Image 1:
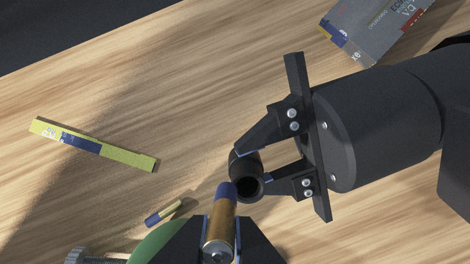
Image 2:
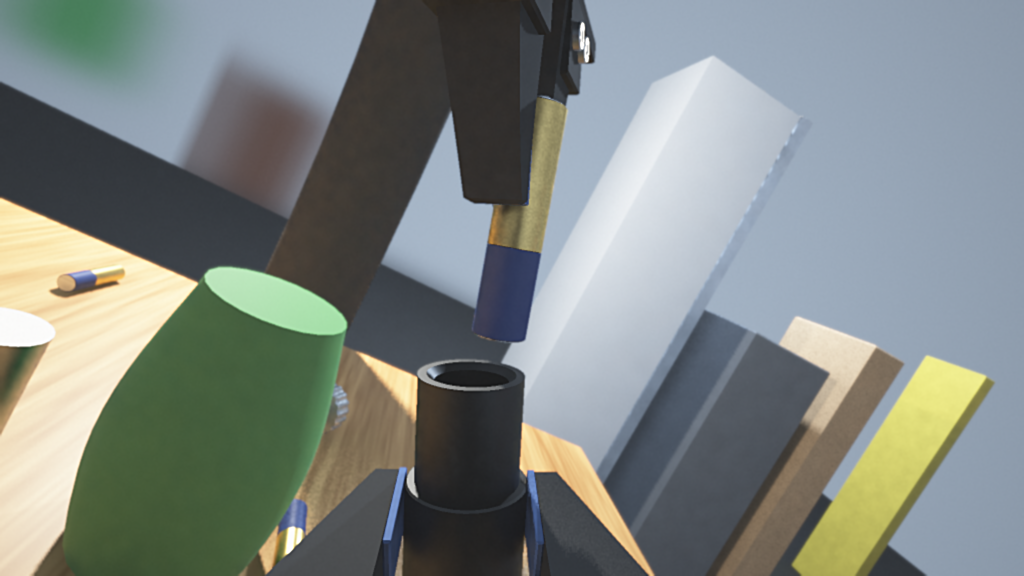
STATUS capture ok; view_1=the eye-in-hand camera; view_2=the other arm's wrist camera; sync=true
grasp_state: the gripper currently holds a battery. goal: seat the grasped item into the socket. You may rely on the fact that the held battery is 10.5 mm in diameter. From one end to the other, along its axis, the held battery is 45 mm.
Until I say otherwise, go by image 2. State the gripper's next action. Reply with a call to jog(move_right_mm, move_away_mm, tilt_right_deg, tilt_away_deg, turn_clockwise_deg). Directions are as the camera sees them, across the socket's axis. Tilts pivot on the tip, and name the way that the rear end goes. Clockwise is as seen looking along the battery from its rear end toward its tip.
jog(-4.5, -10.4, -7, -1, 0)
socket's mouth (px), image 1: (248, 189)
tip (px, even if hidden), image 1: (226, 191)
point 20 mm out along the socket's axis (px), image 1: (252, 214)
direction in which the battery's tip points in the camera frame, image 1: [0.03, -0.20, 0.98]
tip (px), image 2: (498, 336)
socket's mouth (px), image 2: (471, 373)
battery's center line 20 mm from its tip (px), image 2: (517, 233)
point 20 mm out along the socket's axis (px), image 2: (477, 256)
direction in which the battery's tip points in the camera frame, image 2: [-0.18, 0.98, 0.08]
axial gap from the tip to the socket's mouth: 4.4 mm
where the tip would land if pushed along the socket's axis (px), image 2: (497, 358)
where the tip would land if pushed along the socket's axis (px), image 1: (227, 186)
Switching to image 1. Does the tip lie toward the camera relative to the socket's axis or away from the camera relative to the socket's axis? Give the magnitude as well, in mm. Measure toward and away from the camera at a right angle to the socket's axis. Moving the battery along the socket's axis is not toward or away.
2.5 mm toward
